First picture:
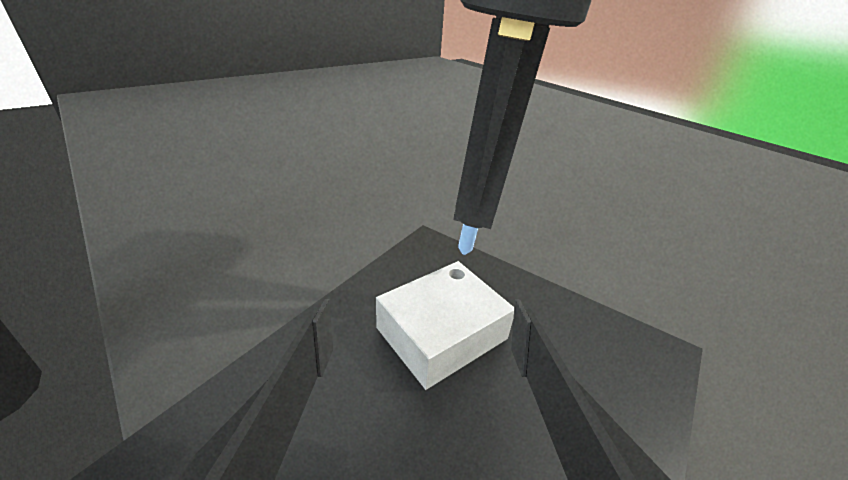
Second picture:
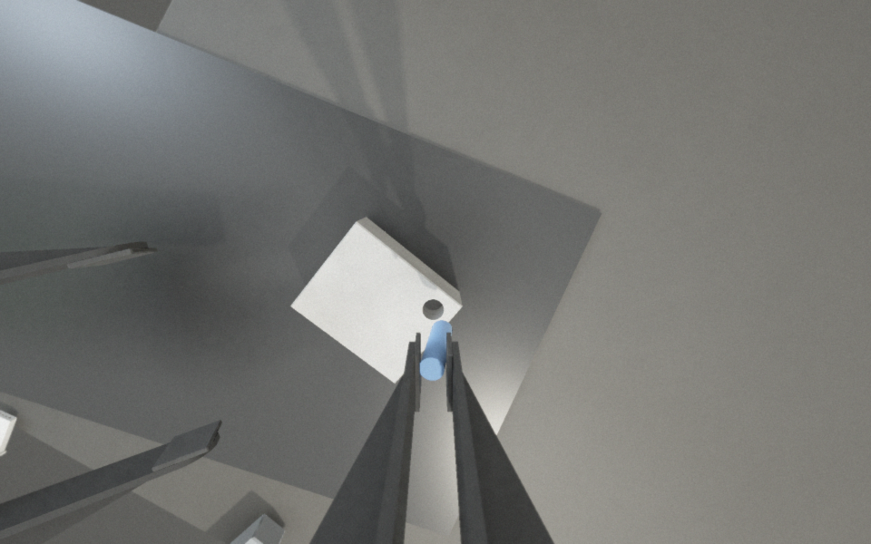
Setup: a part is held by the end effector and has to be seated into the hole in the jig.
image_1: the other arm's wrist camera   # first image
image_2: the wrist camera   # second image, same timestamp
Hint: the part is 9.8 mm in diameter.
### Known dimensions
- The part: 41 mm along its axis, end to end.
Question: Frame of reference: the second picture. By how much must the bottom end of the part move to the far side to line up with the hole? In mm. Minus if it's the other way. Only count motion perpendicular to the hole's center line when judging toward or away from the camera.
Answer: -3
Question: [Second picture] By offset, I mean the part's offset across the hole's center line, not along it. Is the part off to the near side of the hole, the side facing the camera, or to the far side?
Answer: far
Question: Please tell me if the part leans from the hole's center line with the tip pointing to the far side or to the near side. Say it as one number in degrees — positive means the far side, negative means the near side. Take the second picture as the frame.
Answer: -4
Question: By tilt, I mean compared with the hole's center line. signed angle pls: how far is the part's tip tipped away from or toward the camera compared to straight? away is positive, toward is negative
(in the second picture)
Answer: -4°
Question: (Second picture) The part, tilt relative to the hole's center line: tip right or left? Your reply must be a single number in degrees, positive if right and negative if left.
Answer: 8
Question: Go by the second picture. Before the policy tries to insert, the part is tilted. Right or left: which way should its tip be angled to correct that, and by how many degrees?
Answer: Left, 8 degrees
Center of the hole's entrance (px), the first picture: [456, 274]
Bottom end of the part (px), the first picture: [464, 253]
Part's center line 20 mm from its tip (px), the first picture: [469, 231]
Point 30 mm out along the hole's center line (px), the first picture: [461, 238]
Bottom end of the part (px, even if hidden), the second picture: [443, 324]
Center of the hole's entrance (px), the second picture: [433, 309]
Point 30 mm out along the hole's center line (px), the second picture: [432, 330]
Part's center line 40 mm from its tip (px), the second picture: [431, 367]
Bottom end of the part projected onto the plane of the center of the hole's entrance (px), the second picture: [442, 314]
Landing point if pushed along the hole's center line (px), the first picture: [461, 270]
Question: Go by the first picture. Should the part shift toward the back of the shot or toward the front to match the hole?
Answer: Toward the front
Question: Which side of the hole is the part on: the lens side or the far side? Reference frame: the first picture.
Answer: the far side
